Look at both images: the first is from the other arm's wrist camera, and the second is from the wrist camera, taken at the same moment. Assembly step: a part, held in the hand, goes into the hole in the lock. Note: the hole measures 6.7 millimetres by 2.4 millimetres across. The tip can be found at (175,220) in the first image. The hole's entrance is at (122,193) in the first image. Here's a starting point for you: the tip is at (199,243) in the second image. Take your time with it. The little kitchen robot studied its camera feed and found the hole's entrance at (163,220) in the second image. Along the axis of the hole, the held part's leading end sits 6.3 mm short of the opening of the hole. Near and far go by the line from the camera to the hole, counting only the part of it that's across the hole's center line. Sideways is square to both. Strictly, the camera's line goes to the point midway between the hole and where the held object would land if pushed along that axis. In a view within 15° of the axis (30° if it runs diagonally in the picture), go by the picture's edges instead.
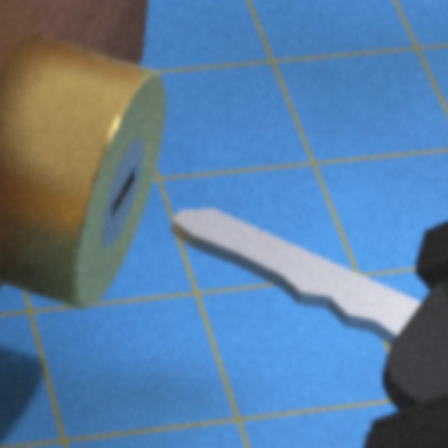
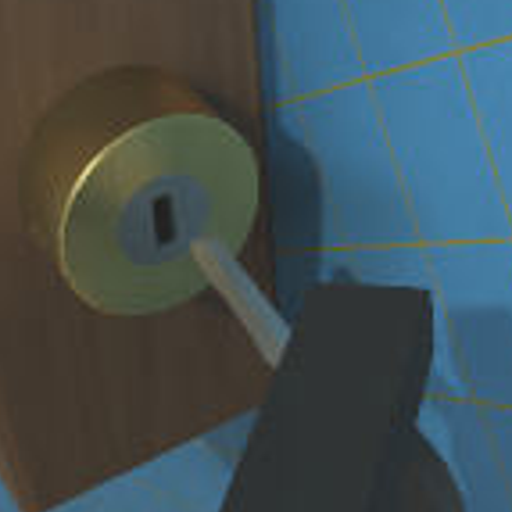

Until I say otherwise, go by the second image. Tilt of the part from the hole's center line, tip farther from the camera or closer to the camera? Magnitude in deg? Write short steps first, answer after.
Tip at (199,243)
30 mm back along its center line: (342,428)
If it were straight, that would be at (342,396)
The difference has a component of 26.1 px farther from the camera
At about 6.11 px/mm, that's 26.1 / 6.11 = 4.3 mm
Its rear end leans asin(4.3 / 30) = 8° that way, so its tip points closer to the camera
=> closer, 8 degrees

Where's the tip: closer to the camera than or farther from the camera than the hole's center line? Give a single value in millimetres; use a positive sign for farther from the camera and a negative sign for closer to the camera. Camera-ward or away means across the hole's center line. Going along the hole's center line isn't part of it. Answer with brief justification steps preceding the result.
The second image: tip at (199,243), hole at (163,220)
The first image: tip at (175,220), hole at (122,193)
Let g be the gap along the axis, d the offset away from the second image's camera, and s the offset downward in the second image
s ≈ -1.2 mm
In the second image it looks 4.7 mm out along the axis: 0.66 g + 0.75 d = 4.7
In the first image it looks 6.3 mm out along the axis: 0.97 g - 0.07 d - 0.21 s = 6.3
Solving: g = 6.3 mm, d = 0.7 mm
=> 0.7

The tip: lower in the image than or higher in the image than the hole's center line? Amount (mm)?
higher, 1.2 mm

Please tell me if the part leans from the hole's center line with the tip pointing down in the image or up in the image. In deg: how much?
up, 4 degrees
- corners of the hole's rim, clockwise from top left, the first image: (134,165), (133,182), (110,221), (112,204)
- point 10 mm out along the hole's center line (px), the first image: (210,220)
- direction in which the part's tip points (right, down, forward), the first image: [-0.85, -0.44, 0.28]
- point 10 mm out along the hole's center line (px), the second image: (203,264)
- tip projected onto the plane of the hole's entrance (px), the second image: (174,216)
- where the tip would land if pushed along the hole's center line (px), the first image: (121,203)
